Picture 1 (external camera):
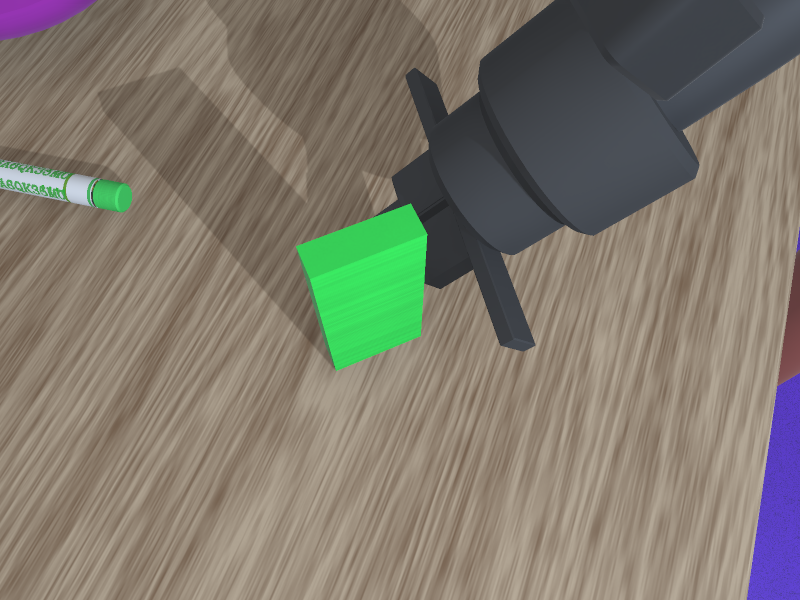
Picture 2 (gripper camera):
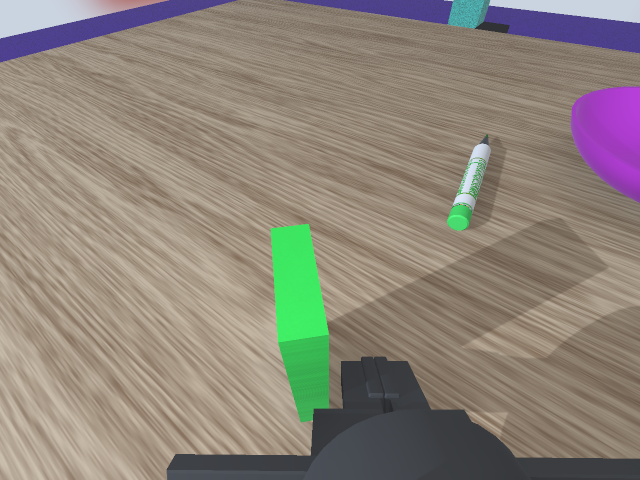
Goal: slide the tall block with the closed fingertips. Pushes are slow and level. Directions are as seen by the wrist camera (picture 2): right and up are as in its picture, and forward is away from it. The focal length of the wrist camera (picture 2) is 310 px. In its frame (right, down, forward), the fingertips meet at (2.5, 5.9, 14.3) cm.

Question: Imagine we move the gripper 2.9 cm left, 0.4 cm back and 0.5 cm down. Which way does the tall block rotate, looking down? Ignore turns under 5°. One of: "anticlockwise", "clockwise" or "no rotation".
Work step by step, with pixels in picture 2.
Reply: The push goes from (373, 368) to (311, 382).
In picture 2, it goes mostly left.
The center of mass is at (304, 337). Projected to the push's height, it's at (308, 368).
The push's line passes below the center of mass.
Pushing left, below the center of mass, turns it clockwise.
Answer: clockwise

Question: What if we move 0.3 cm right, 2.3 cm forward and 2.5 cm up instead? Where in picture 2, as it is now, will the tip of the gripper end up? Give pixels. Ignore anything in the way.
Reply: (372, 303)

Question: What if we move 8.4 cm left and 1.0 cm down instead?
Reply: (192, 389)

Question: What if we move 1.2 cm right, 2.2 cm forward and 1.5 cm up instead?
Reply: (388, 323)
